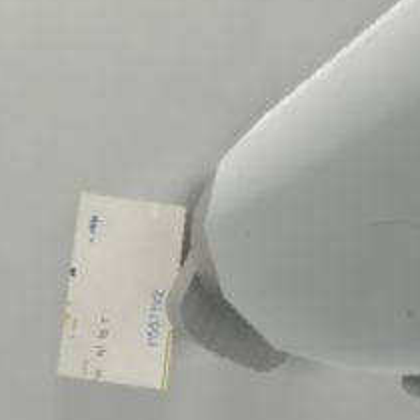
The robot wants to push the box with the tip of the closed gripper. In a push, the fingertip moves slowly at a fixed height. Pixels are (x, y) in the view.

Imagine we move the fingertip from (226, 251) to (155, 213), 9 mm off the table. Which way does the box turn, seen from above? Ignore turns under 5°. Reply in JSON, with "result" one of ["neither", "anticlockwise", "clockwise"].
{"result": "anticlockwise"}
